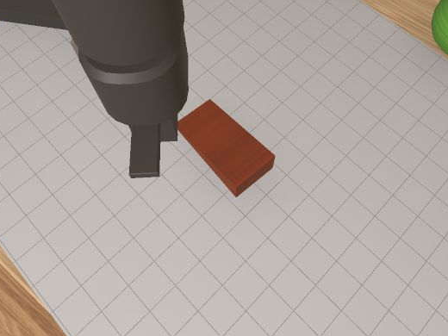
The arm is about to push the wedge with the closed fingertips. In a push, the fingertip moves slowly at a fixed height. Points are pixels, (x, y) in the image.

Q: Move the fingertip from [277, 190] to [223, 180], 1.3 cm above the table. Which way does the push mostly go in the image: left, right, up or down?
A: left

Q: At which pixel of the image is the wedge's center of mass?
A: [230, 151]

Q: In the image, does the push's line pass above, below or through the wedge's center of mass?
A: Below it

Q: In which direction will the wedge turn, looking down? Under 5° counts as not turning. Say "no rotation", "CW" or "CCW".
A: CW
